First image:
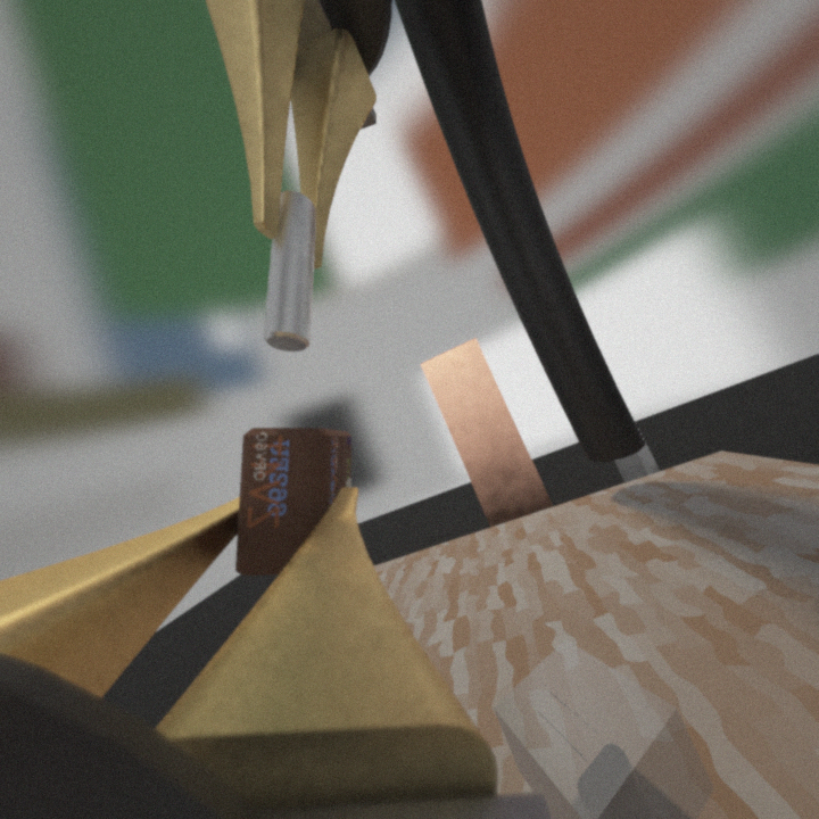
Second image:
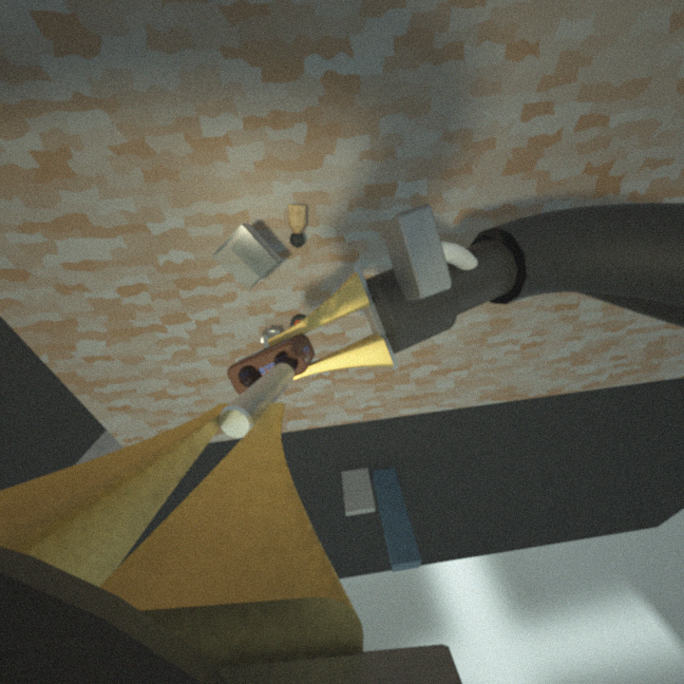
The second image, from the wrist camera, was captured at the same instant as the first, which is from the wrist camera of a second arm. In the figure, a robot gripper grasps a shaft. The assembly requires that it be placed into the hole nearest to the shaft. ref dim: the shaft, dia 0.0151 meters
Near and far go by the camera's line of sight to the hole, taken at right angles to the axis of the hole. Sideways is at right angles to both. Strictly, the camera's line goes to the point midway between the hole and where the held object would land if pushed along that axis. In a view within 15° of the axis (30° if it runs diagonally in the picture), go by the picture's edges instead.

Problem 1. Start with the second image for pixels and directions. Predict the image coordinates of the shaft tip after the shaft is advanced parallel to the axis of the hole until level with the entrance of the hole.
[293, 362]

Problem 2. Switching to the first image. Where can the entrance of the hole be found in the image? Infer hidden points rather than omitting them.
[295, 429]

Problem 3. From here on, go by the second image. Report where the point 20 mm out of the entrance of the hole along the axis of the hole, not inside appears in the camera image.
[278, 369]

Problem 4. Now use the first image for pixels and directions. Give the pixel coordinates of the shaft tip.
[287, 344]

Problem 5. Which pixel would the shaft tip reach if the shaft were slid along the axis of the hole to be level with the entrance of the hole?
[283, 428]

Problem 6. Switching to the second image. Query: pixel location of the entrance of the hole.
[286, 362]

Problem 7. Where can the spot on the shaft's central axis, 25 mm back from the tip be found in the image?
[267, 389]

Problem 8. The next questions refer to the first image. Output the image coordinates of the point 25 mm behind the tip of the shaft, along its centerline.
[291, 281]

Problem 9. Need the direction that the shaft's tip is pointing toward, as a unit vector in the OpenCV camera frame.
[0.02, 0.98, -0.20]

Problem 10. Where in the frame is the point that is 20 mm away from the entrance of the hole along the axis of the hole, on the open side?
[297, 374]

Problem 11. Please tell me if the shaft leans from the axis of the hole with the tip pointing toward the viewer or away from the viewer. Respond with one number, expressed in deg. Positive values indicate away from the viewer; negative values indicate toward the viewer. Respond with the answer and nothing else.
-6.1

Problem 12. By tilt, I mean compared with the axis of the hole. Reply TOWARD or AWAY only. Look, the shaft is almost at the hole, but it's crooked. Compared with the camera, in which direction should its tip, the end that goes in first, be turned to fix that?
AWAY

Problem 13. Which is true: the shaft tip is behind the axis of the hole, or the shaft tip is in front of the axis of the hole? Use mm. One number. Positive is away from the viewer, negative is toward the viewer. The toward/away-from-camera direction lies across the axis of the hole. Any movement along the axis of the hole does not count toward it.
-5

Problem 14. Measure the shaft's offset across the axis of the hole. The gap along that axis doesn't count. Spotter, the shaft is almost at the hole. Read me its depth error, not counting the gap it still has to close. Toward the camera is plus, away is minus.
+5 mm

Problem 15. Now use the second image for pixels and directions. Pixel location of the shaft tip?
[283, 373]

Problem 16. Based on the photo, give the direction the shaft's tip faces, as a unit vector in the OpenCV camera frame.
[0.11, -0.22, 0.97]

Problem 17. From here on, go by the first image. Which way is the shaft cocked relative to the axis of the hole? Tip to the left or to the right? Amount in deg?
1.2° left

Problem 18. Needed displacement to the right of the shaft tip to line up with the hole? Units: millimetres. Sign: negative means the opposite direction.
+4

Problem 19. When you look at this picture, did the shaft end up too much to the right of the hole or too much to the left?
left
